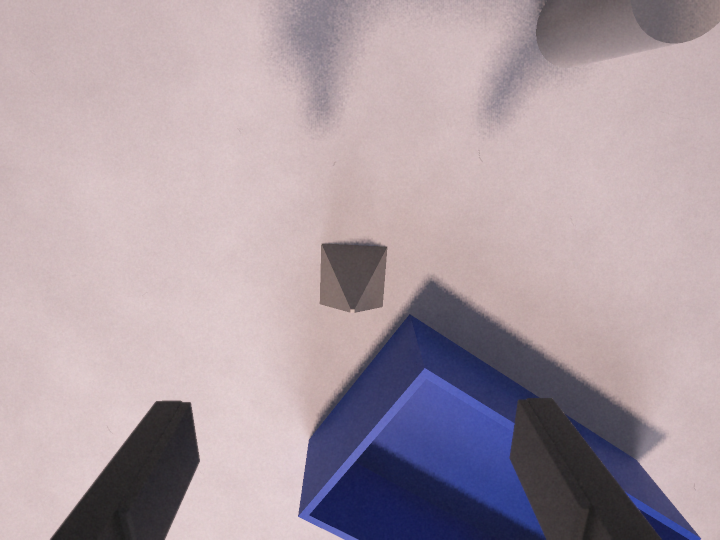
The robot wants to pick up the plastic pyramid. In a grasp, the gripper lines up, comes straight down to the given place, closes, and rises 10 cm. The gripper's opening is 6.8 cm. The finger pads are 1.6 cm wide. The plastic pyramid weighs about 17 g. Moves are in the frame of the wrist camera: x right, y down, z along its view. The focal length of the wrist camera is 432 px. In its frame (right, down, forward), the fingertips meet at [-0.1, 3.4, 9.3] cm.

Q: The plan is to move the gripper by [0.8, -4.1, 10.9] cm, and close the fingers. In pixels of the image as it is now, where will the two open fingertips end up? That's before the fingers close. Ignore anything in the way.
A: [303, 257] and [448, 256]

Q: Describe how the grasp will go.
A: The fingers miss it, and close on air.

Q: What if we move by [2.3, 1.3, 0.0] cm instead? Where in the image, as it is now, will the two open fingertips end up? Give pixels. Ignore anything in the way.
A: [306, 492] and [621, 489]

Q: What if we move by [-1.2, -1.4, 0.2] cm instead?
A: [144, 364] and [455, 362]
